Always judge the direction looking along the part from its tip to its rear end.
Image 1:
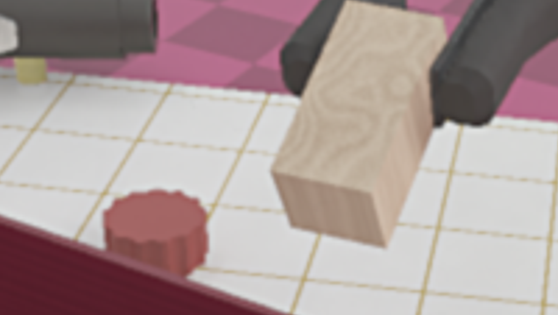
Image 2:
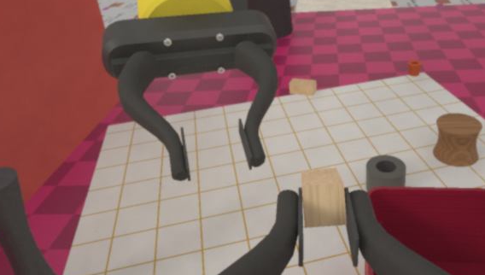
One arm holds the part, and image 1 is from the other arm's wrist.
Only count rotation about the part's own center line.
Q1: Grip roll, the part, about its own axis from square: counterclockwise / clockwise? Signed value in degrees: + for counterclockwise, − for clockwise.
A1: -4
